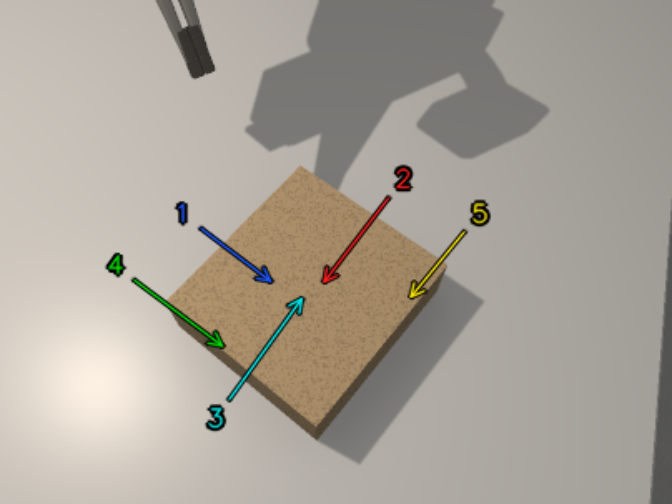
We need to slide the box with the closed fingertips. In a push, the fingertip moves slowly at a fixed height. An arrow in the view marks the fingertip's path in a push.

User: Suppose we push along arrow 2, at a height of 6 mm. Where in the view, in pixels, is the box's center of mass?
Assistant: [308, 296]

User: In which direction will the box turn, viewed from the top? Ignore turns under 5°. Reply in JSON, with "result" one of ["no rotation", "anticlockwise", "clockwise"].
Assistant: {"result": "no rotation"}
